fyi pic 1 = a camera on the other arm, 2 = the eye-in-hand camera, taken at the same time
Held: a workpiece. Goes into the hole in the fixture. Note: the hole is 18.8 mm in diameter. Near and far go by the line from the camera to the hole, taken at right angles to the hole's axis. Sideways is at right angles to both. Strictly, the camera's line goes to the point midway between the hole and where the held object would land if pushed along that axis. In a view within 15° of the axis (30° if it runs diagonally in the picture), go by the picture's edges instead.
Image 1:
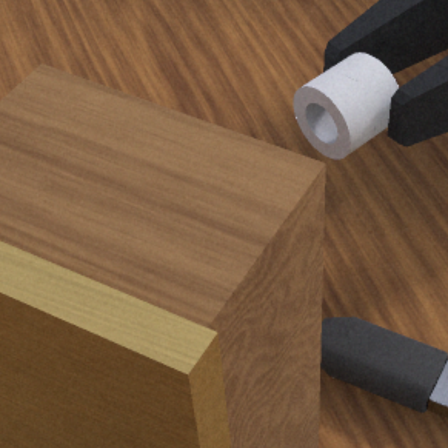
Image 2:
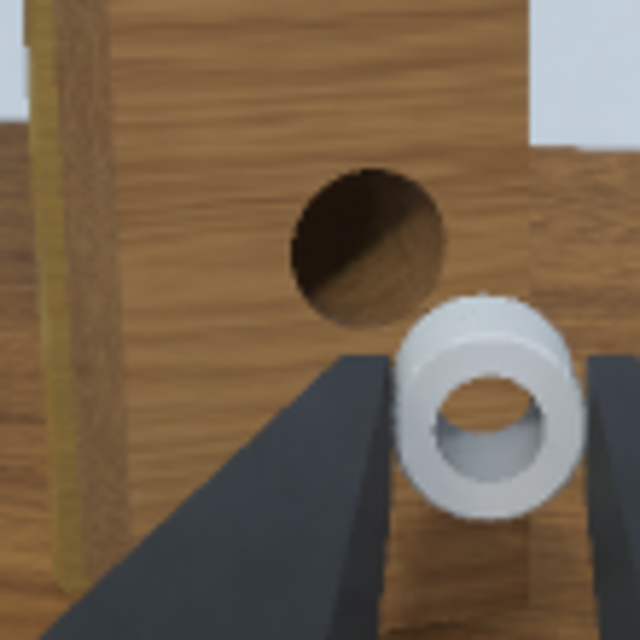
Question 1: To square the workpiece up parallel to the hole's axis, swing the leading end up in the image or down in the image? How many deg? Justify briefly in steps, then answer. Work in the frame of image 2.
Leading end at (483, 384)
10 mm back along its center line: (487, 411)
If it were straight, that would be at (523, 412)
The difference has a component of 2.7 px up in the image
At about 10.76 px/mm, that's 2.7 / 10.76 = 0.3 mm
Its back end leans asin(0.3 / 10) = 2° that way, so its leading end points down in the image
Answer: 2° up

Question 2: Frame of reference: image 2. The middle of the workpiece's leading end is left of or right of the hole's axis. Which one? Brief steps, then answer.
Leading end at (483, 384), hole at (369, 249)
Gap along the axis ≈ 48.6 mm
Pushed straight in, it lands at (329, 277)
Its miss has a component of 40.7 px left
Scale that way ≈ 8.37 px/mm
Offset = 40.7 / 8.37 = 4.9 mm
Answer: Left

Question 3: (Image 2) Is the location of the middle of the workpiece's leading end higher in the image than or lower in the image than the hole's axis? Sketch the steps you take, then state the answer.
Leading end at (483, 384), hole at (369, 249)
Gap along the axis ≈ 48.6 mm
Pushed straight in, it lands at (329, 277)
Its miss has a component of 24.3 px down in the image
Scale that way ≈ 8.54 px/mm
Offset = 24.3 / 8.54 = 2.8 mm
Answer: Lower

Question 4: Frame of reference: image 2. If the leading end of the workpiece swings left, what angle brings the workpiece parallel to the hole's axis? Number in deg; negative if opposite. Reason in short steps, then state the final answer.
Leading end at (483, 384)
10 mm back along its center line: (487, 411)
If it were straight, that would be at (523, 412)
The difference has a component of 34.2 px left
At about 10.46 px/mm, that's 34.2 / 10.46 = 3.3 mm
Its back end leans asin(3.3 / 10) = 19° that way, so its leading end points right
Answer: 19

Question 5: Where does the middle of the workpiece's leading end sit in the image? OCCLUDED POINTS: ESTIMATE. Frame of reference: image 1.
(321, 123)

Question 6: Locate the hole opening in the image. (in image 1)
(176, 263)

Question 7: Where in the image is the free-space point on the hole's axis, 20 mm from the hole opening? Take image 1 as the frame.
(232, 192)

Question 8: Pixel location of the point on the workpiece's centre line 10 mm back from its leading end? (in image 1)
(354, 101)

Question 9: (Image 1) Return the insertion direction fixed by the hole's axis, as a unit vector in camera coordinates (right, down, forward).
[-0.44, 0.68, -0.58]

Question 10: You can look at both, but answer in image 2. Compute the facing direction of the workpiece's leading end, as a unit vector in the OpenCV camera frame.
[-0.04, -0.20, 0.98]

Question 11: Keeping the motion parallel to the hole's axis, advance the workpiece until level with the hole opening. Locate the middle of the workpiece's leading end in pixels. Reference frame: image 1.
(201, 283)
